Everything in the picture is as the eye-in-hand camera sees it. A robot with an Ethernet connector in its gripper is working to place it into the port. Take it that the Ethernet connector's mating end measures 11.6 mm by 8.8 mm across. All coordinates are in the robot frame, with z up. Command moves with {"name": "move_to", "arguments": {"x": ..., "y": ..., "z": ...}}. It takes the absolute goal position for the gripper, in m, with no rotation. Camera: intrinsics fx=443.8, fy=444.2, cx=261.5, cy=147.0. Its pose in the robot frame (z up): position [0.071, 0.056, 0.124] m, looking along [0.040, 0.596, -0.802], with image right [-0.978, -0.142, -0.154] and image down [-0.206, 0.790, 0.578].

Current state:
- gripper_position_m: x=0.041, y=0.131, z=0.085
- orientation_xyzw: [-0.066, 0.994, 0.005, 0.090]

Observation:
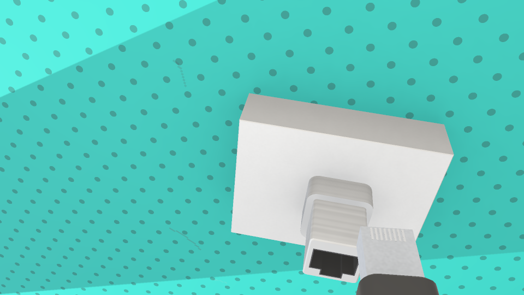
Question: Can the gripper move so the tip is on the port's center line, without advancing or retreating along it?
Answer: {"name": "move_to", "arguments": {"x": 0.047, "y": 0.153, "z": 0.085}}

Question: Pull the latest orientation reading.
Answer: [-0.066, 0.994, 0.005, 0.090]

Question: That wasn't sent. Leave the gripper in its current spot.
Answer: {"name": "move_to", "arguments": {"x": 0.041, "y": 0.131, "z": 0.085}}
